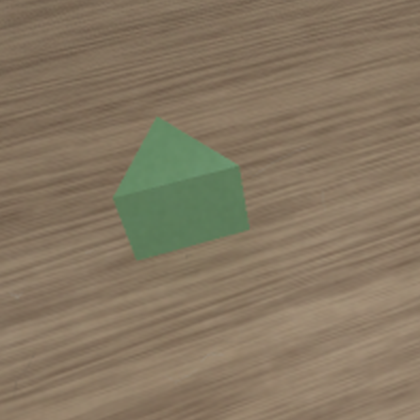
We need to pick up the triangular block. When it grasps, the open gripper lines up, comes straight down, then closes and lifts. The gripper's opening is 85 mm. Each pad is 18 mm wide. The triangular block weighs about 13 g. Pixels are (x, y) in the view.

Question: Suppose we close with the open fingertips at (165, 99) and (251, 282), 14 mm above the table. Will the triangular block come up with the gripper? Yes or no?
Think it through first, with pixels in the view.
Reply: Way in: clear.
The fingers overlap it by 13 mm from their tips.
Width at the pads: 31 mm
Once gripped, the pads press on it head-on.
Weight: about 13 g
Center of mass: (178, 191), 7 mm horizontally from the middle of where it's gripped
The pads can hold that.
Answer: Yes
